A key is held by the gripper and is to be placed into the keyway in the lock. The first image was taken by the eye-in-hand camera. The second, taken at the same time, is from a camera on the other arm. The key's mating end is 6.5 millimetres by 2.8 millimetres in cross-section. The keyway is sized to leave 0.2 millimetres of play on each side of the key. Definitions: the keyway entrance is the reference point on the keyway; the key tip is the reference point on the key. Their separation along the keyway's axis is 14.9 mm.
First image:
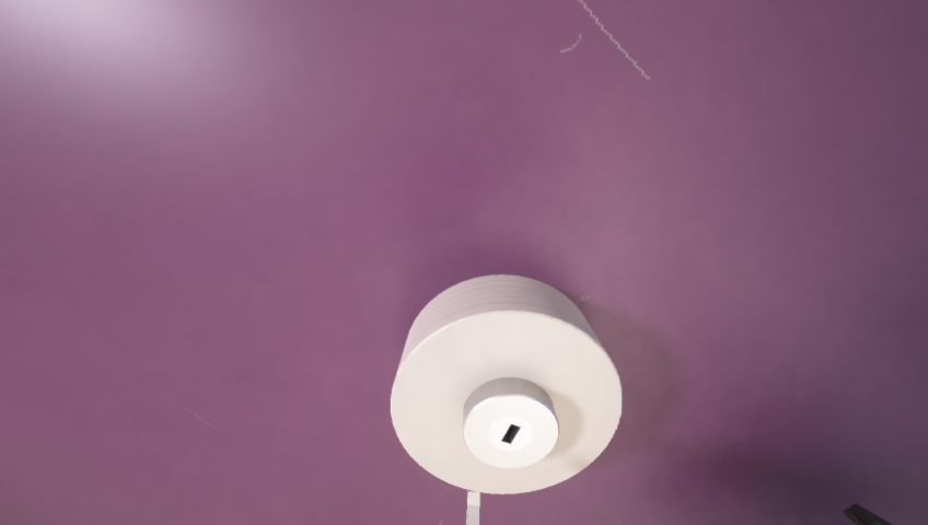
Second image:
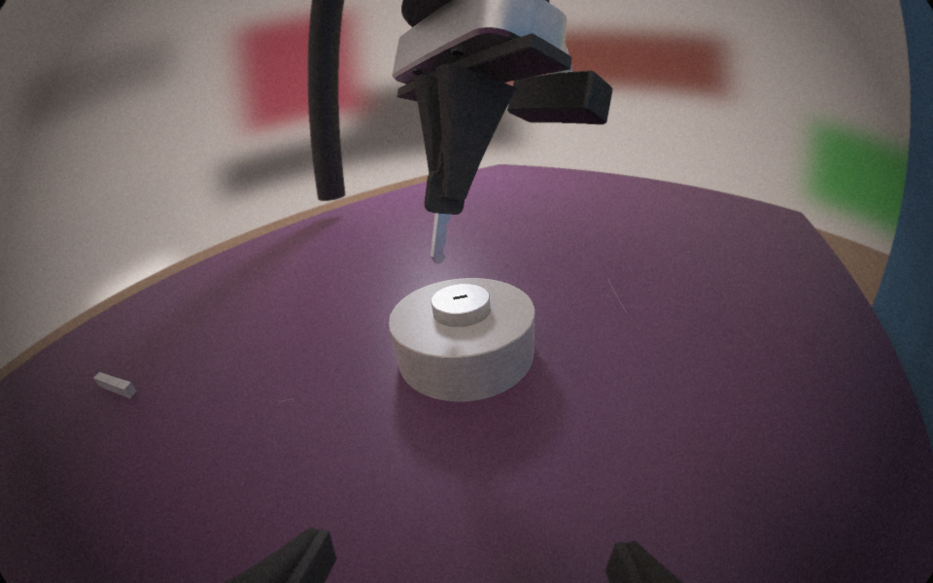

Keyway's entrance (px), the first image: [510, 433]
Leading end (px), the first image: [473, 495]
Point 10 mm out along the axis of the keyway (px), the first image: [515, 466]
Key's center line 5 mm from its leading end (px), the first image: [473, 511]
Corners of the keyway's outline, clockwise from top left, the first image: [511, 423], [521, 426], [510, 444], [500, 441]
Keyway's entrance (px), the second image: [460, 297]
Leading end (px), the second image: [437, 263]
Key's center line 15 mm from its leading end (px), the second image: [441, 230]
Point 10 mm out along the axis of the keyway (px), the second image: [458, 277]
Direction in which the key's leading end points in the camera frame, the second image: [-0.13, 0.95, 0.28]
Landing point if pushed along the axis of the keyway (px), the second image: [441, 292]
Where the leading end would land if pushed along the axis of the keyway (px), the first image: [472, 443]

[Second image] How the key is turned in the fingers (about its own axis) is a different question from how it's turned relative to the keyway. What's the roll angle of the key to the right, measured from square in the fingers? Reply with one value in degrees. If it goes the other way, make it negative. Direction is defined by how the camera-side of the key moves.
0.0

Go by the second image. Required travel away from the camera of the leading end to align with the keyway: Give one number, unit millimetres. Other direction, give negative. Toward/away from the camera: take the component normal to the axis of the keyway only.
-7.2

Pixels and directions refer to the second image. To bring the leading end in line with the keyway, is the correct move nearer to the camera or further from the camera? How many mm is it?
7.2 mm nearer

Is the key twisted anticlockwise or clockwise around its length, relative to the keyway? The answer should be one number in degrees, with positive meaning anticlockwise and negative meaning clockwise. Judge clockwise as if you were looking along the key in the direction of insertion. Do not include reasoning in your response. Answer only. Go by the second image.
21.1

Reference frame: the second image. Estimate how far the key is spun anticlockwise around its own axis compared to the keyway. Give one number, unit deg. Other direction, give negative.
21.1

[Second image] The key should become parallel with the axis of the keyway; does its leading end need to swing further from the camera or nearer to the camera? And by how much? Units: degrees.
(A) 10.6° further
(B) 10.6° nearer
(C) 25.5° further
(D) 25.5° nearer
A

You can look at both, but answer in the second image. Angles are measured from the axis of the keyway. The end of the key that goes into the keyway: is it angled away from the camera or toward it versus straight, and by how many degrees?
Toward the camera, 10.6°

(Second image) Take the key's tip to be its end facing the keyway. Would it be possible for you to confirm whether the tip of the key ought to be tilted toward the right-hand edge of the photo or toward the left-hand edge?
It ought to be tilted toward the right-hand edge.

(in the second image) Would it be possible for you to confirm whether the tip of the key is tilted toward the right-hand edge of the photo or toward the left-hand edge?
It is tilted toward the left-hand edge.

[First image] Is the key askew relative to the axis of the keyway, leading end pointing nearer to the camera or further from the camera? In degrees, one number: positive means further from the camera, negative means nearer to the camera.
16.9
